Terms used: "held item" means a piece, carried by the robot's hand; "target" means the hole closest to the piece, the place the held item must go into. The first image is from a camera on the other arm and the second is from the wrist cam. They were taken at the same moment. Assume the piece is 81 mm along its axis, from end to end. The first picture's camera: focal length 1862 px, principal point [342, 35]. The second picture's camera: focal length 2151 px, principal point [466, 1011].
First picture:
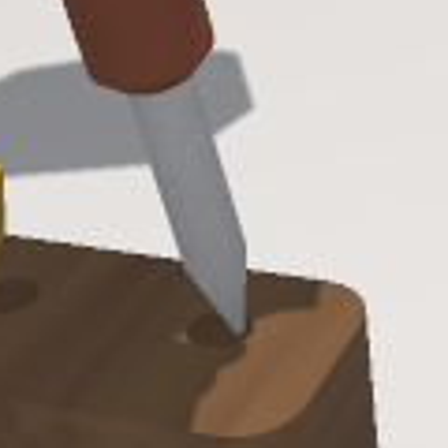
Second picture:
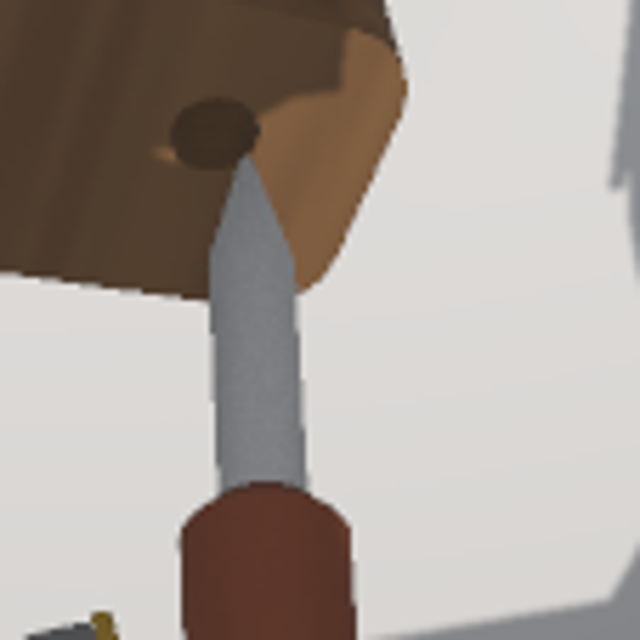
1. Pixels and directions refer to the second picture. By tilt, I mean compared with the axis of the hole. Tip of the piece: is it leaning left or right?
Right.
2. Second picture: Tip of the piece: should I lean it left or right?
Left.
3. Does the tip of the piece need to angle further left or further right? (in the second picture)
Further left
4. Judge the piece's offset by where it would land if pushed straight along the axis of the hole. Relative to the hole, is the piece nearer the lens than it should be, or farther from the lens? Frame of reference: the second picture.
Farther
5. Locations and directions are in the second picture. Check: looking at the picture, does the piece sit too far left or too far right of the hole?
Too far right
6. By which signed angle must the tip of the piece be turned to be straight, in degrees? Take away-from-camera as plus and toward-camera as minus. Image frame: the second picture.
+5°
